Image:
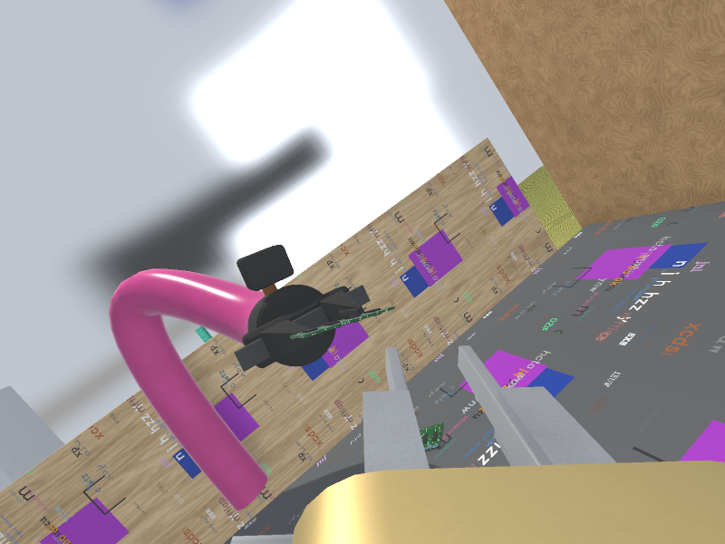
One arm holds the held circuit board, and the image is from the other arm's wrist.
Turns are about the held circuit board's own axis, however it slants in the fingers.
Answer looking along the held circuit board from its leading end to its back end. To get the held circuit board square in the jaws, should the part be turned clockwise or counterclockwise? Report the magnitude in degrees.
Counterclockwise, 11°
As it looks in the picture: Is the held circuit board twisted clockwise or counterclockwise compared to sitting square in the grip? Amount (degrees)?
Clockwise, 11°
